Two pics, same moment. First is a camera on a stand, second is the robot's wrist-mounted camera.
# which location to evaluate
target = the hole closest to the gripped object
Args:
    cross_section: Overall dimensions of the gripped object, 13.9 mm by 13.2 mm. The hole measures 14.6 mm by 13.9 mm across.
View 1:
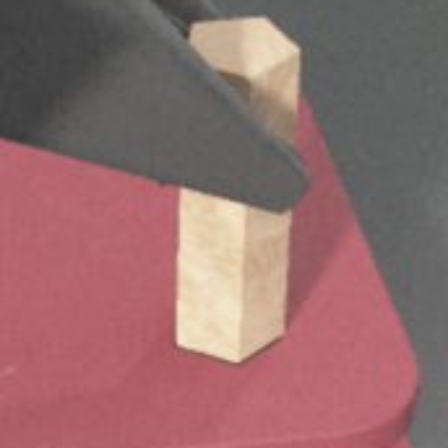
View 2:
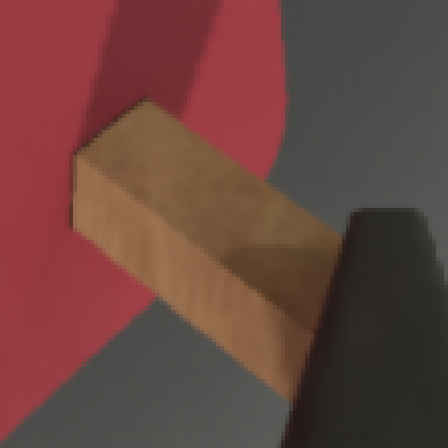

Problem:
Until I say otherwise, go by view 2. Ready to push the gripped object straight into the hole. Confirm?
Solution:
Yes. It's lined up and straight, so push it straight in.
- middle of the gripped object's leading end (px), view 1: (226, 328)
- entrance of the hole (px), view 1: (226, 330)
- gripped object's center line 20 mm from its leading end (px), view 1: (231, 198)
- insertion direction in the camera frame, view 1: [-0.01, 0.76, 0.66]
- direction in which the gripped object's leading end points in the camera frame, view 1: [0.00, 0.75, 0.66]
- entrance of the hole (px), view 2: (121, 166)
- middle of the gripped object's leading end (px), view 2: (122, 167)
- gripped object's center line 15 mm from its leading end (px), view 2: (233, 250)
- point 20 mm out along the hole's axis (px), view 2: (273, 278)
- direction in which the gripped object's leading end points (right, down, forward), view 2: [-0.75, -0.58, 0.32]
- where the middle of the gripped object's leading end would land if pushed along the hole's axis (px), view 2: (121, 166)
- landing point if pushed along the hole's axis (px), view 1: (226, 330)

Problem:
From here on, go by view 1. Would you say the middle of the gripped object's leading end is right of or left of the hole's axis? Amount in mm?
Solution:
0.0 mm
